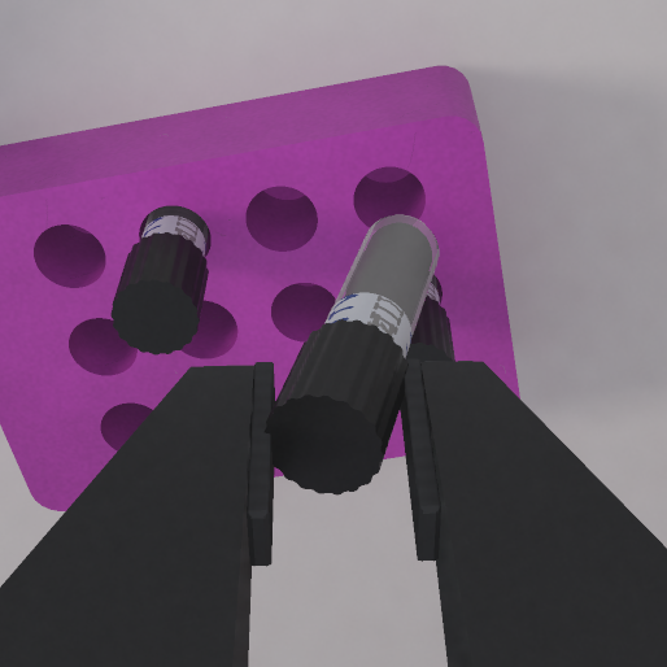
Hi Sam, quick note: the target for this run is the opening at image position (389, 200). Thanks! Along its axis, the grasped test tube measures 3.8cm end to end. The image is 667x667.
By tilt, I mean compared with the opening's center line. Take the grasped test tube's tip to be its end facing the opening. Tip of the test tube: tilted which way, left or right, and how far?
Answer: 13° to the right
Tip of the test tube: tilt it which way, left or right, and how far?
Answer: 13° to the left
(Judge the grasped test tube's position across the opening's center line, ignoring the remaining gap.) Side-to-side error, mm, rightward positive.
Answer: 1.2 mm
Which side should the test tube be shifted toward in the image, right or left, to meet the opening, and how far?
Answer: Left, 1.2 mm
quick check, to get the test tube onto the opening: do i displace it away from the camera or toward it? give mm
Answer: away from the camera, 7.9 mm
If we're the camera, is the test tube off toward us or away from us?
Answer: toward us
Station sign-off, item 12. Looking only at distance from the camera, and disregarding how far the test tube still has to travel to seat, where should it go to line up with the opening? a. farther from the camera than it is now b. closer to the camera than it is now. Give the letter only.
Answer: a
